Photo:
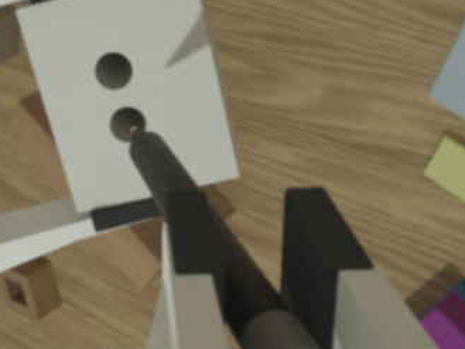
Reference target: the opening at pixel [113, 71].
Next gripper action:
Swing the gripped pen's rear end 14° to the left, pivoting on its leading end. Shift the gripped pen 6.3 mm to the left and 8.8 mm toward the top of the picture. Then guide it straight in.
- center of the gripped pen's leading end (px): (133, 128)
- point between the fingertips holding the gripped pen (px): (242, 269)
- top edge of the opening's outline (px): (113, 51)
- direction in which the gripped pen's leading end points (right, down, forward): [-0.15, -0.41, 0.90]
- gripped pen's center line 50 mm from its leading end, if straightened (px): (113, 206)
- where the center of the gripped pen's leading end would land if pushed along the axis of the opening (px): (139, 107)
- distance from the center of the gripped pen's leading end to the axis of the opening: 10.8 mm
